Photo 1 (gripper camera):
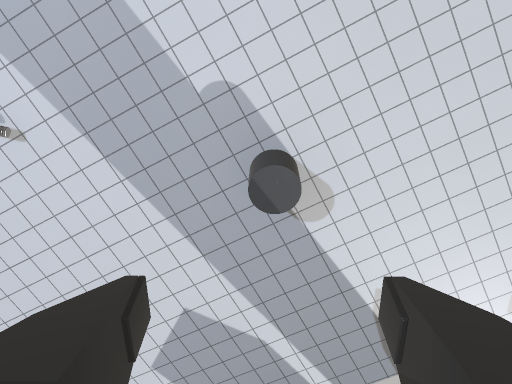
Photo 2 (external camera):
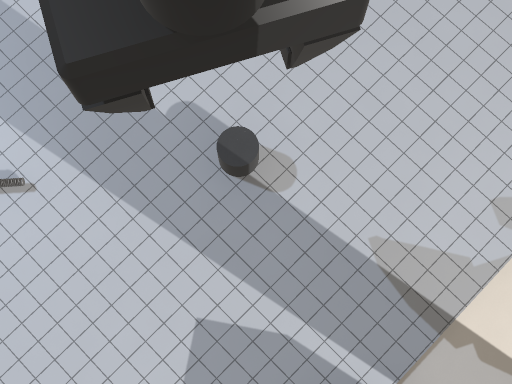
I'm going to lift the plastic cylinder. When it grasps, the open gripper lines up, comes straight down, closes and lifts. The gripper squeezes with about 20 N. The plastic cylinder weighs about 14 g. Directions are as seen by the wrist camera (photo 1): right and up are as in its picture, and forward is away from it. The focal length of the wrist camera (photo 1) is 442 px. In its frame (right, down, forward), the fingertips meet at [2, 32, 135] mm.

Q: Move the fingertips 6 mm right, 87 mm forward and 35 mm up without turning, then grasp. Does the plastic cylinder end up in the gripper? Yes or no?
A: No

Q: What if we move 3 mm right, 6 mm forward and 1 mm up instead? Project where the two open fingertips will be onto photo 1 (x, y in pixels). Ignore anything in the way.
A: [164, 289] and [386, 290]

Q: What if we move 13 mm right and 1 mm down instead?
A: [190, 300] and [422, 301]

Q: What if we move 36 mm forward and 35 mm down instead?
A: [170, 363] and [354, 364]

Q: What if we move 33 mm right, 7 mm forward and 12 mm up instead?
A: [256, 254] and [477, 254]
